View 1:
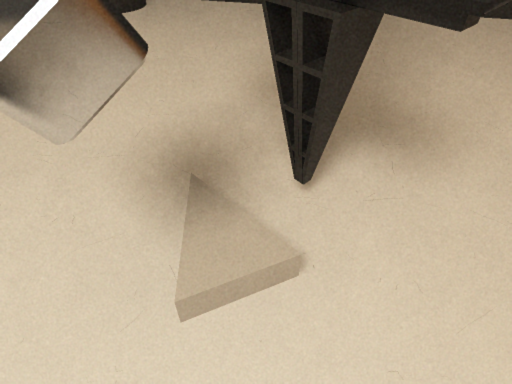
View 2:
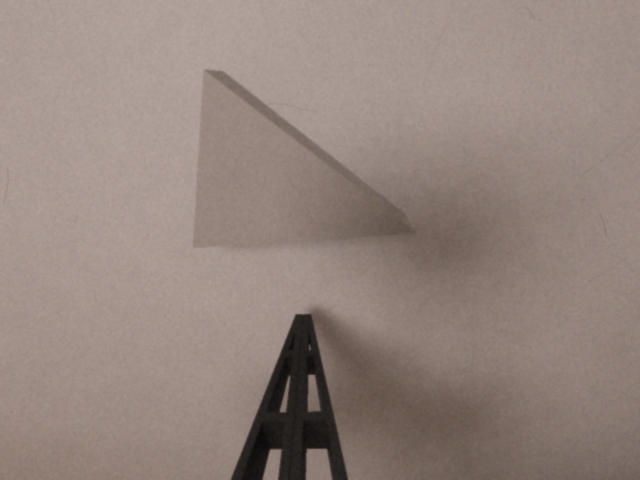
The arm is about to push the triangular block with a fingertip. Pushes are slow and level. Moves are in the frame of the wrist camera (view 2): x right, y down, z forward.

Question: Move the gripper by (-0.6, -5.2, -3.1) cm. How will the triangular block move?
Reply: It slides along with almost no turn.
